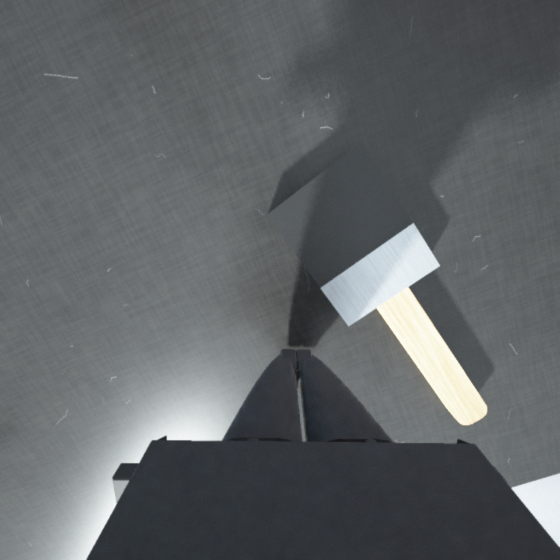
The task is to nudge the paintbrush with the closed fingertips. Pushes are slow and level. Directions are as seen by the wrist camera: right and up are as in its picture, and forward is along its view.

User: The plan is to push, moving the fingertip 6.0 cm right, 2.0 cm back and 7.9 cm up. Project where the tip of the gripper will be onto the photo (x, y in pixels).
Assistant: (419, 209)

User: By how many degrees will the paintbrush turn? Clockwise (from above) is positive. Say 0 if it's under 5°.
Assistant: 32
